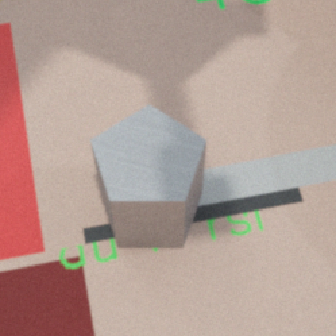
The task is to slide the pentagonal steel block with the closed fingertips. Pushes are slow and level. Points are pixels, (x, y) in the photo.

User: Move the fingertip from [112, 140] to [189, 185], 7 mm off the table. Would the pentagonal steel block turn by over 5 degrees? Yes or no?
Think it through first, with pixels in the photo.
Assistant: In the photo, it goes mostly right.
The center of mass is at [149, 183]. Projected to the push's height, it's at [150, 201].
The push's line passes above the center of mass.
Pushing right, above the center of mass, turns it clockwise.
Answer: Yes
